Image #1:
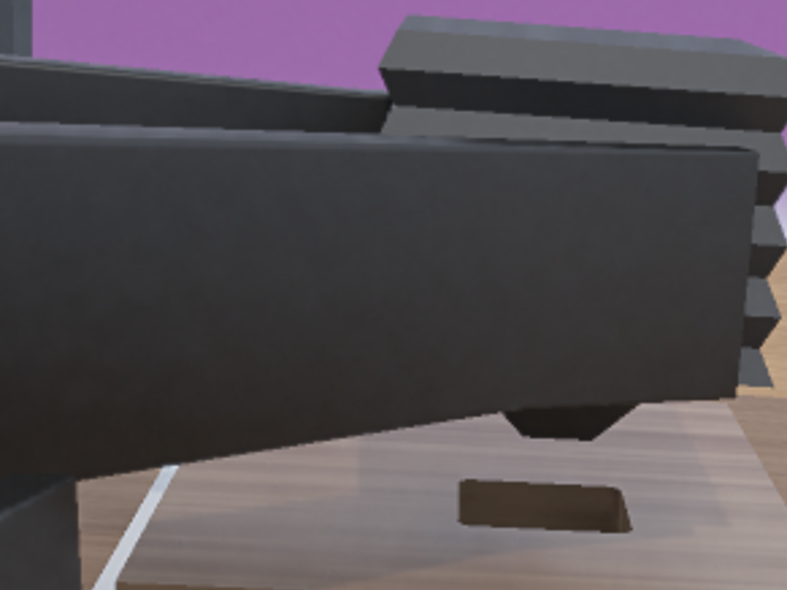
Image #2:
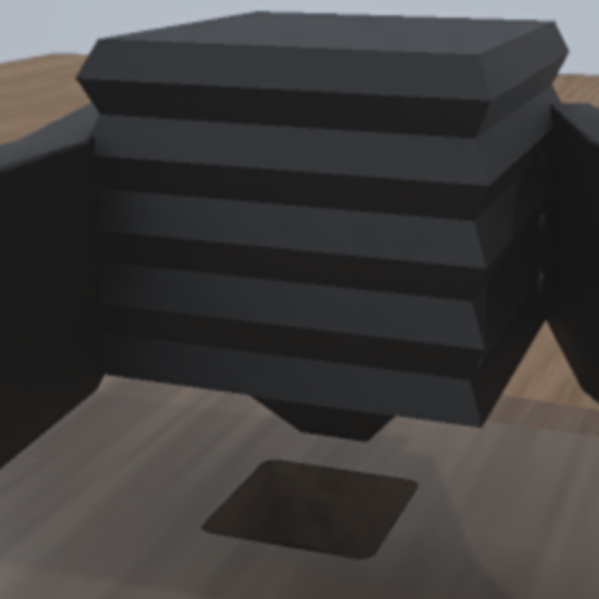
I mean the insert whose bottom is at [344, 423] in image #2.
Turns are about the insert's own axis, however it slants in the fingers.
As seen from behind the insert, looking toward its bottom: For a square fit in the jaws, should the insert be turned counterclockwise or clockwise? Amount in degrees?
counterclockwise, 19.3°

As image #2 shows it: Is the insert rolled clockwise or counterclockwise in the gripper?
clockwise

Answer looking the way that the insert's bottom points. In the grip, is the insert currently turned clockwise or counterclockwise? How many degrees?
clockwise, 19.3°
